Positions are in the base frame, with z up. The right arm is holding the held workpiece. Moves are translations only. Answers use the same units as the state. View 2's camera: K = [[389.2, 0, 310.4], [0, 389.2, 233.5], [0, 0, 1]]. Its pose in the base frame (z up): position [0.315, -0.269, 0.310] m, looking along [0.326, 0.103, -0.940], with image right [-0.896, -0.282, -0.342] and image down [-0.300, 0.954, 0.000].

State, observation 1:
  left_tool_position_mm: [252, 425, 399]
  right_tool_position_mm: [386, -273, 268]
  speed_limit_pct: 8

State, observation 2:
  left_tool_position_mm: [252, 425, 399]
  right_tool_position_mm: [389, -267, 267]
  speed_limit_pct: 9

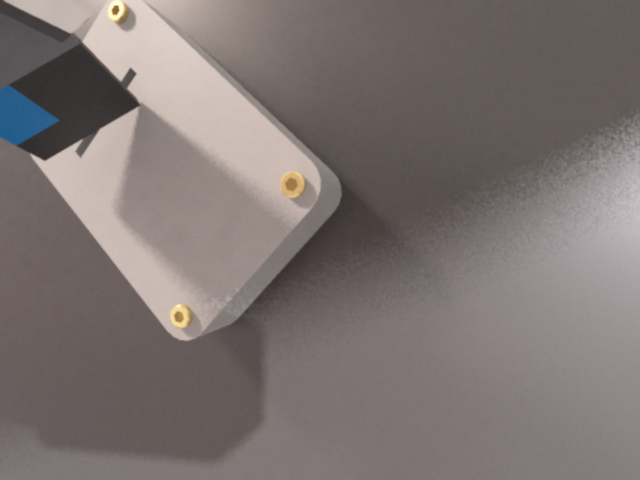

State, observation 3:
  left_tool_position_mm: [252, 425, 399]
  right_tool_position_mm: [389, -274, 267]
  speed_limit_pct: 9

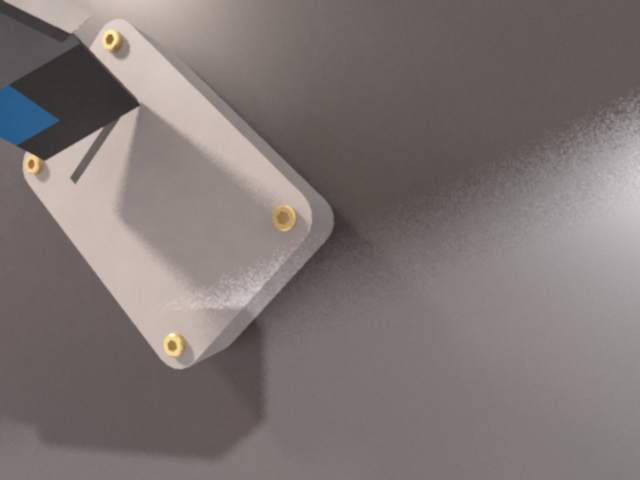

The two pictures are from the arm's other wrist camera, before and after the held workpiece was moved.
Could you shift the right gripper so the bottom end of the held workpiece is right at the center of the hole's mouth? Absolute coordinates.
[391, -272, 263]
